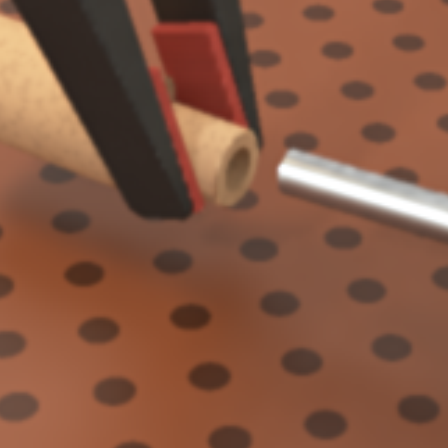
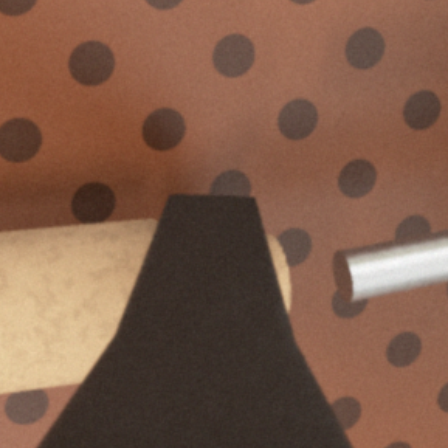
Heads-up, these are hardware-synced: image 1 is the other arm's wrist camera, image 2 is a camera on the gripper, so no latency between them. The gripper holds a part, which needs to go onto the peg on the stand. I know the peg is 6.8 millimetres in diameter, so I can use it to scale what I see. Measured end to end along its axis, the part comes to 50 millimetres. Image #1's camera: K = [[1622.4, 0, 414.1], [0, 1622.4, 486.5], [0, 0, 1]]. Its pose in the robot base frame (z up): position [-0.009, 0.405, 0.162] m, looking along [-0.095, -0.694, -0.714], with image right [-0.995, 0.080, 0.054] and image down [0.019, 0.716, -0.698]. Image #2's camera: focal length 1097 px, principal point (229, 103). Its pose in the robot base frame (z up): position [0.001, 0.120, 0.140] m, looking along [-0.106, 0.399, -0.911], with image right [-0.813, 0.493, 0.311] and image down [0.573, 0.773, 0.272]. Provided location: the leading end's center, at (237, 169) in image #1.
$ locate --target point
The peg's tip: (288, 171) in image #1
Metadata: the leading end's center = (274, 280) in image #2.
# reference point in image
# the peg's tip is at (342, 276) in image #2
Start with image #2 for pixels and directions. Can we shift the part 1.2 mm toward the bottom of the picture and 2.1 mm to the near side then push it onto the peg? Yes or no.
No. Tilt the part's tail end 4 deg toward the bottom of the picture and 3 deg to the far side, pivoting on its leading end. Then make that move, and push it straight on.
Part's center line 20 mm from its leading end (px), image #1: (129, 128)
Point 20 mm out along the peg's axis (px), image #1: (170, 135)
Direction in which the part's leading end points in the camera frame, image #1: [0.88, 0.38, -0.30]
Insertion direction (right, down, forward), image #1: [0.92, 0.32, -0.24]
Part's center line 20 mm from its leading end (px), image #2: (123, 297)
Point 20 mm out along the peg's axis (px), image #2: (195, 306)
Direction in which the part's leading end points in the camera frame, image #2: [0.95, -0.06, 0.31]
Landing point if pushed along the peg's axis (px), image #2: (335, 268)
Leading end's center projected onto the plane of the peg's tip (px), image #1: (288, 184)
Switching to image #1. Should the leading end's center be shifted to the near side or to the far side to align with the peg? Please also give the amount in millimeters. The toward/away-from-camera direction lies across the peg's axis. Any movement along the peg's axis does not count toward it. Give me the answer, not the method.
1.5 mm to the near side
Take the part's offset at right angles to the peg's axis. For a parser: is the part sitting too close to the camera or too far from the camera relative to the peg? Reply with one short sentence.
It is too far from the camera.
